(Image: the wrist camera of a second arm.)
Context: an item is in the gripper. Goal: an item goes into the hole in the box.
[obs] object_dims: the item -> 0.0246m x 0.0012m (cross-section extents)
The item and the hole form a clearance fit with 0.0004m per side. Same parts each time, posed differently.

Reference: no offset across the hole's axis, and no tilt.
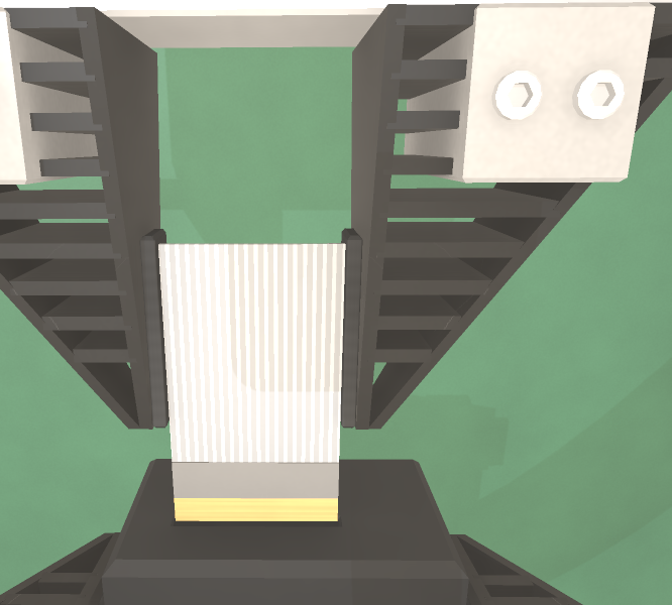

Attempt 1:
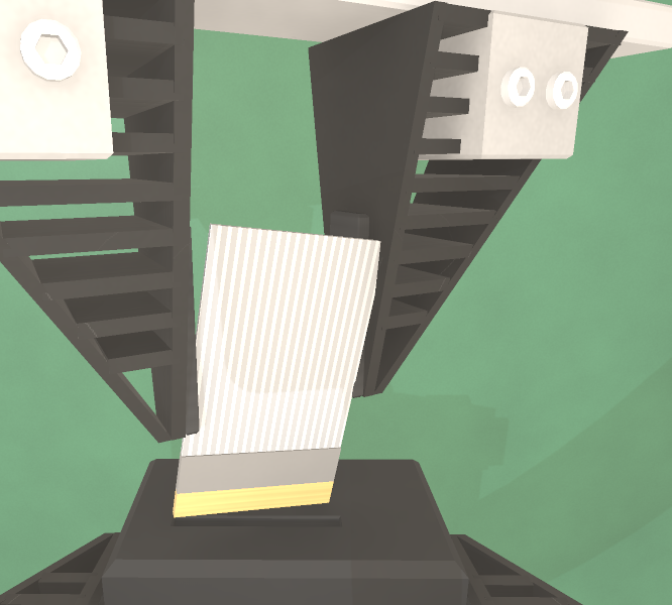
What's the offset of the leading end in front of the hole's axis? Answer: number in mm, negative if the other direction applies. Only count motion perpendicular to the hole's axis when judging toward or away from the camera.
0.2

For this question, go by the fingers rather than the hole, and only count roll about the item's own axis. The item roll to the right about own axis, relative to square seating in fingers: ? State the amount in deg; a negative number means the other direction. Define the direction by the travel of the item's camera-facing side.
-7

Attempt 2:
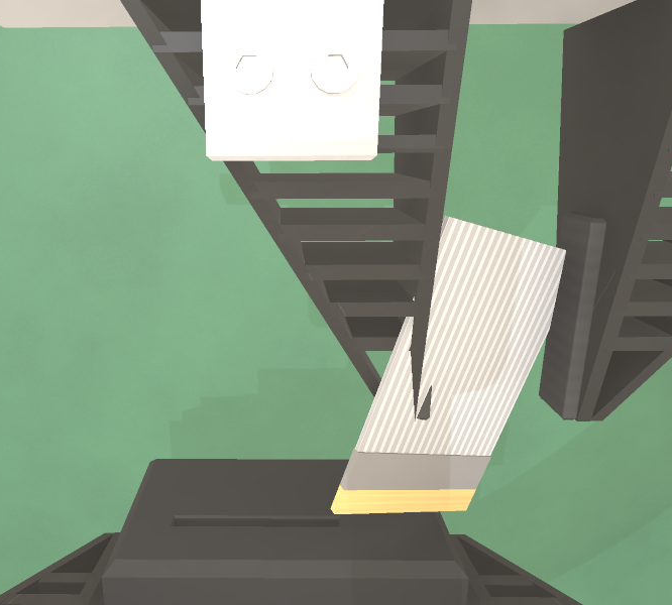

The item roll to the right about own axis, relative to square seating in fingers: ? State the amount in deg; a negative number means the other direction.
23
